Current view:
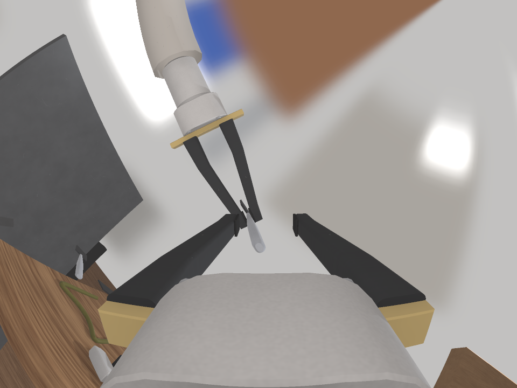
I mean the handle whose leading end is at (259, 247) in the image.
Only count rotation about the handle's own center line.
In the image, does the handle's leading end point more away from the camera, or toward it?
Toward
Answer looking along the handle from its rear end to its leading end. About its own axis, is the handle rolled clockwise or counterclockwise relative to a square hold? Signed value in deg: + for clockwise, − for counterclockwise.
+7
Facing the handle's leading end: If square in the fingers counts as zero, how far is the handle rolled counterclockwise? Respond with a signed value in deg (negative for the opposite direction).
+7
